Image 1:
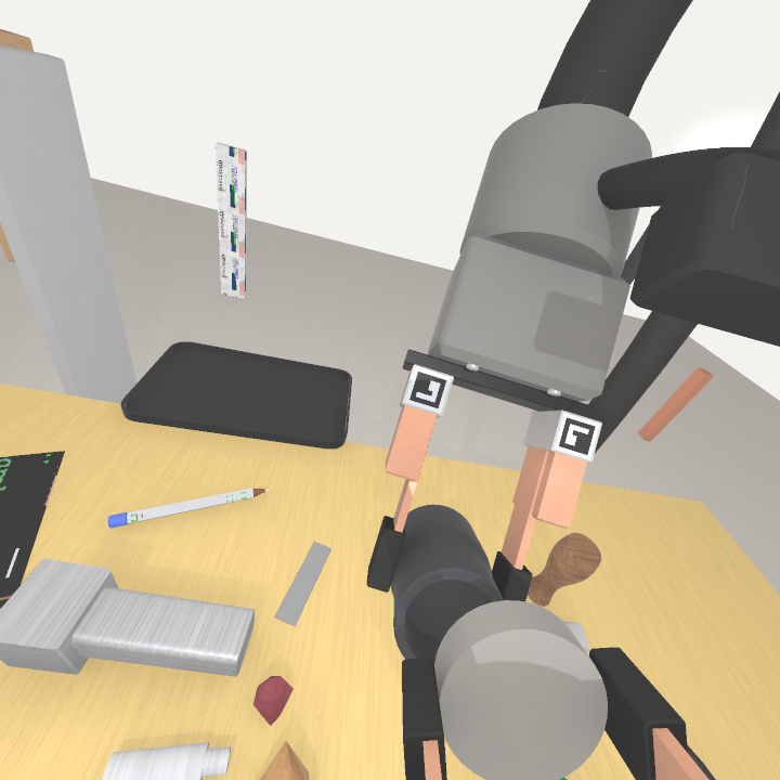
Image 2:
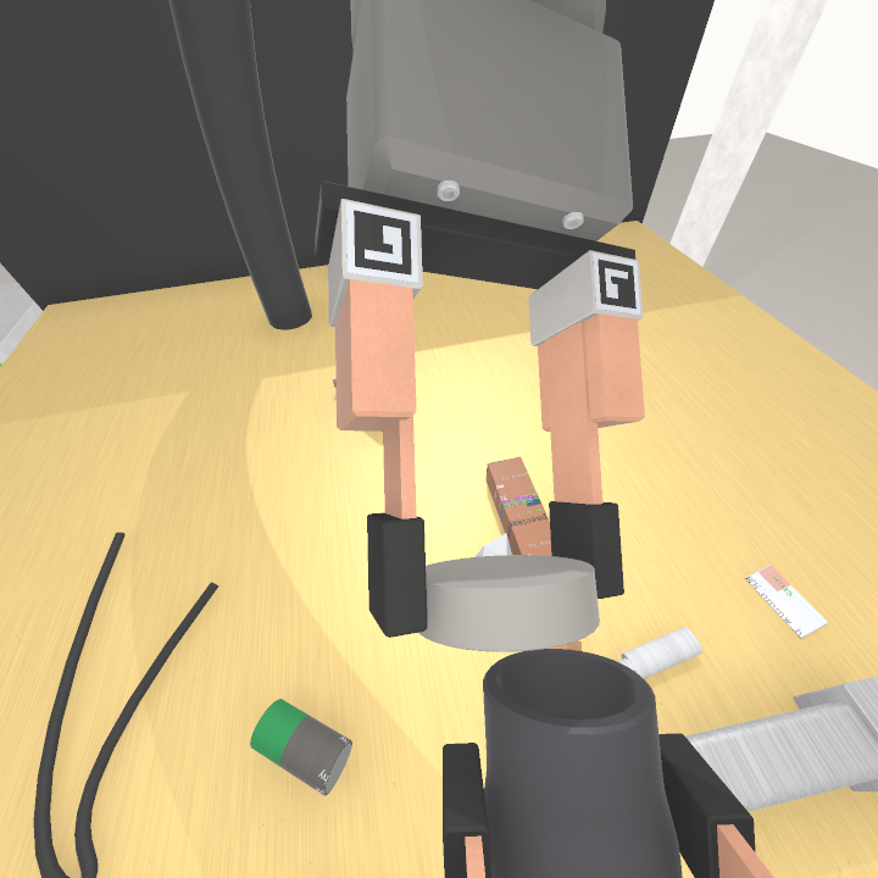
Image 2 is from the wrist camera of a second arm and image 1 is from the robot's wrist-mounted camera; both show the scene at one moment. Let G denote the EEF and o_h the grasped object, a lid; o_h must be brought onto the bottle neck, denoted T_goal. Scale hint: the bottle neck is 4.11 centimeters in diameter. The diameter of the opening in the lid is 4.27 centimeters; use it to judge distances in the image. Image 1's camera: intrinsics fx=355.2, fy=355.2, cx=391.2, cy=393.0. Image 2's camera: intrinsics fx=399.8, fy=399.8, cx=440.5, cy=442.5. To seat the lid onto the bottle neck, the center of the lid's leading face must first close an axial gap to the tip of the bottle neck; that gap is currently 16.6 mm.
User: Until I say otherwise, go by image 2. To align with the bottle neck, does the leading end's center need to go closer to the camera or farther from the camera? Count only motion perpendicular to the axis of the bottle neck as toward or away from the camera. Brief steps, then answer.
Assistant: Image 2: leading end at [503, 618], bottle neck at [563, 680]
Image 1: leading end at [508, 671], bottle neck at [451, 626]
Let g be the gap along the axis, d the offset away from image 2's camera, and s the offset to the right in image 2
s ≈ -13.9 mm
In image 2 it looks 12.6 mm out along the axis: 0.91 g + 0.42 d + 0.03 s = 12.6
In image 1 it looks 13.8 mm across the axis (right is positive): -0.66 d - 0.75 s = 13.8
Solving: g = 16.7 mm, d = -5.1 mm
So: Farther
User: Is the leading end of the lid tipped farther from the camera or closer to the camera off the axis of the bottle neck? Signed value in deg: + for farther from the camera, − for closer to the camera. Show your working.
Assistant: If it were straight, the lid would be seen about 72° from end-on
It's seen about 74° from end-on
Its tail end leans 74 - 72 = 2° farther from the camera, so its leading end points closer to the camera
So: -2
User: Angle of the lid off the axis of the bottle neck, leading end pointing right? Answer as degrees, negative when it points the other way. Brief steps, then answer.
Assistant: Leading end at [503, 618]
10 mm back along its center line: [500, 577]
If it were straight, that would be at [501, 577]
The difference has a component of 0.8 px left
At about 3.95 px/mm, that's 0.8 / 3.95 = 0.2 mm
Its tail end leans asin(0.2 / 10) = 1° that way, so its leading end points right
So: 1
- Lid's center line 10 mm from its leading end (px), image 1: [520, 702]
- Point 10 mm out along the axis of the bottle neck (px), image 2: [560, 639]
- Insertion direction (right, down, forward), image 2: [0.04, 0.99, -0.10]
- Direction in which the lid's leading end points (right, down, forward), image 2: [0.06, 0.99, -0.14]
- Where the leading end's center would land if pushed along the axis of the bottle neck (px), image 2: [507, 687]
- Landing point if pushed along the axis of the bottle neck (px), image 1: [493, 633]
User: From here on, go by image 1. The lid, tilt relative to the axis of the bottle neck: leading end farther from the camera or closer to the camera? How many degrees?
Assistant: 2 degrees closer
